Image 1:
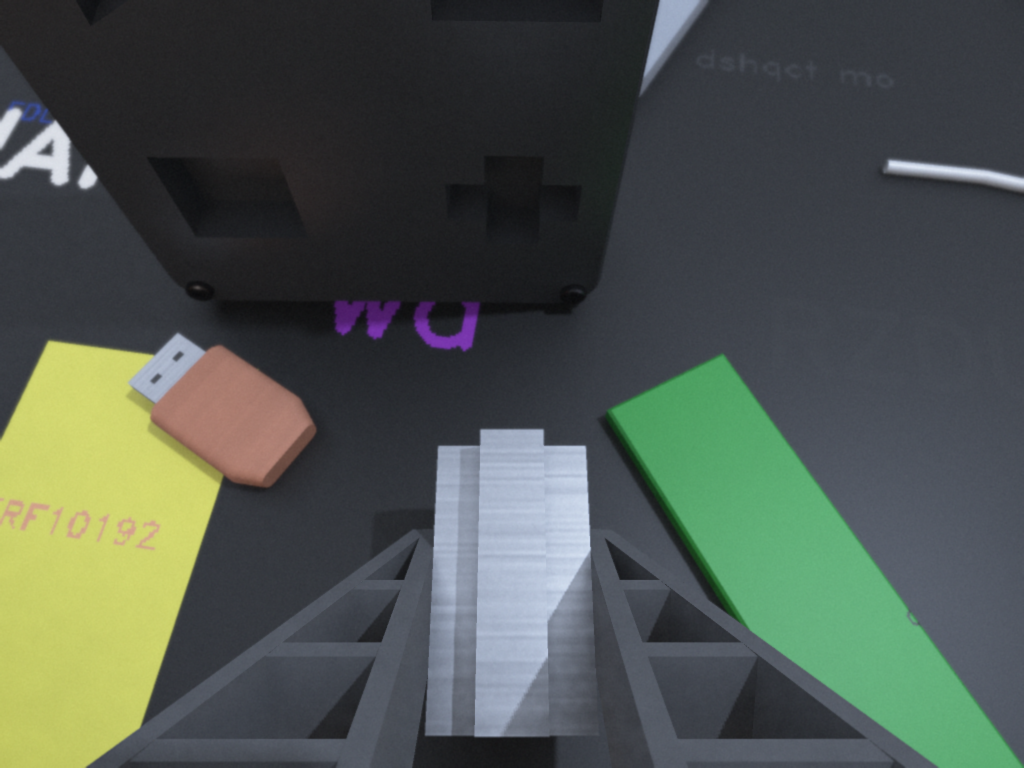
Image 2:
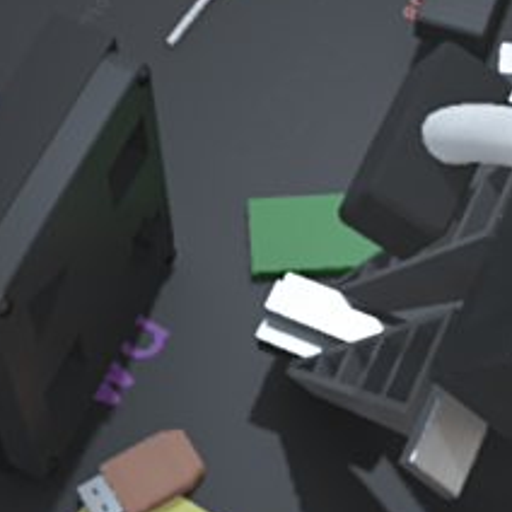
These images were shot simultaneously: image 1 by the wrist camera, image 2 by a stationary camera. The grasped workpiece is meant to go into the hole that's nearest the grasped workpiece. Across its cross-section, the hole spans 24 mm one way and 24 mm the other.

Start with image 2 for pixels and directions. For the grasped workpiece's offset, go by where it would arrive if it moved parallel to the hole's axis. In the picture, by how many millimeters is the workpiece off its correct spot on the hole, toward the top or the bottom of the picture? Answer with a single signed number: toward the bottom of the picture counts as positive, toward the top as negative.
+3.7 mm
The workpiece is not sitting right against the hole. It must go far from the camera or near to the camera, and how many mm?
Near to the camera, by 8.2 mm.
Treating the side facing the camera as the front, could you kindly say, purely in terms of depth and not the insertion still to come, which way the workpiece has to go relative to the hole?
Toward the front
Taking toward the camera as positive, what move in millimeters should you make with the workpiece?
8.2 mm
